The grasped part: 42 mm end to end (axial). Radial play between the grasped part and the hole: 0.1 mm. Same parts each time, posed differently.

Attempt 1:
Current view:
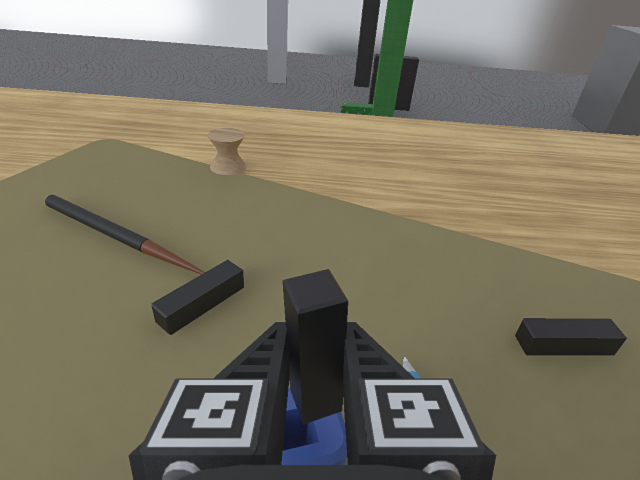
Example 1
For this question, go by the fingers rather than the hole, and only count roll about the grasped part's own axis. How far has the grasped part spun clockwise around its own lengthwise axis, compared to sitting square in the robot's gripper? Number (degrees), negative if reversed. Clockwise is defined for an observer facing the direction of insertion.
-20

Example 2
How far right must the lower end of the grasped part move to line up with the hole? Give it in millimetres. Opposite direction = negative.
-5
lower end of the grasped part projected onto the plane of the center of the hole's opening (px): x=313, y=423
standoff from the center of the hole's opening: 11 mm

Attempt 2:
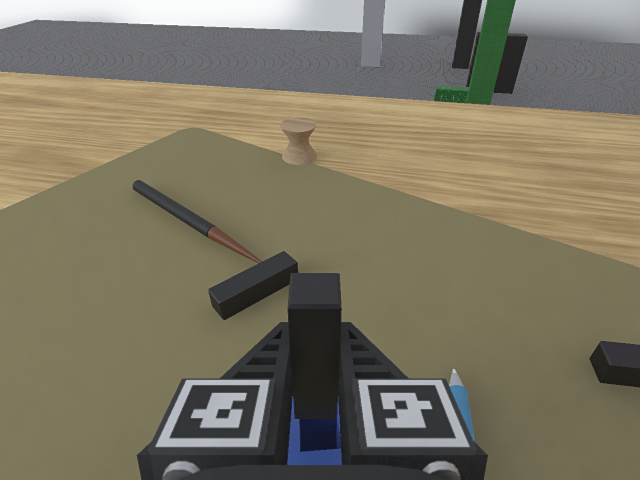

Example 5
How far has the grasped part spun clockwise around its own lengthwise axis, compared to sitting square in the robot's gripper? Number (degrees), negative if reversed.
0

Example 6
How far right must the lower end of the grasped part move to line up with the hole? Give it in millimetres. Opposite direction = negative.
1
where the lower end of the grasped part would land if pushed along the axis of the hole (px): x=316, y=420
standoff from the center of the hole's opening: 10 mm

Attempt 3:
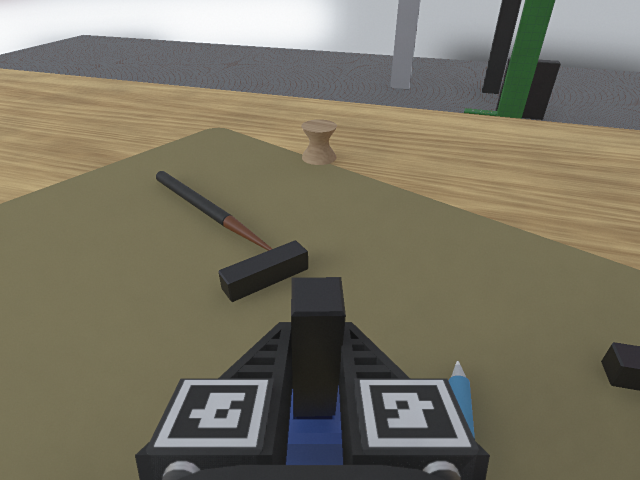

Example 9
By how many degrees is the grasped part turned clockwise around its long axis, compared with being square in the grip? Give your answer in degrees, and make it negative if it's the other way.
-3

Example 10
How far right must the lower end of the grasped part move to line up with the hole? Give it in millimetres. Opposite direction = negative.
0
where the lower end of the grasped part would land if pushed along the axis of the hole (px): x=313, y=405
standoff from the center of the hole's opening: 3 mm

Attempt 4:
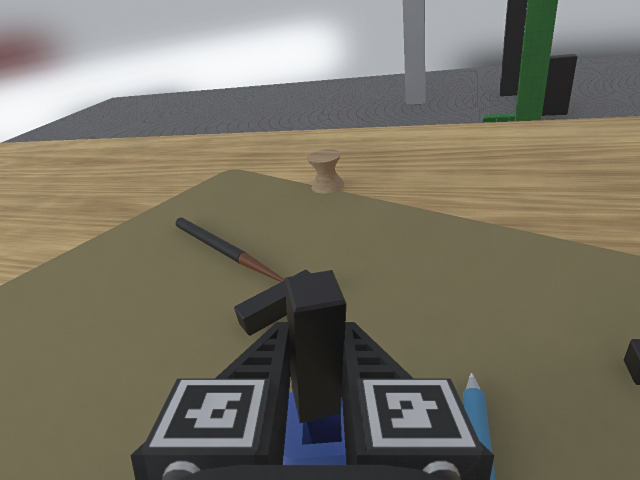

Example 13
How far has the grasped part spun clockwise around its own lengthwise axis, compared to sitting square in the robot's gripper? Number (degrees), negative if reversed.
-14
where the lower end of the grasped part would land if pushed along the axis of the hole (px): x=322, y=429
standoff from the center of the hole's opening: 13 mm
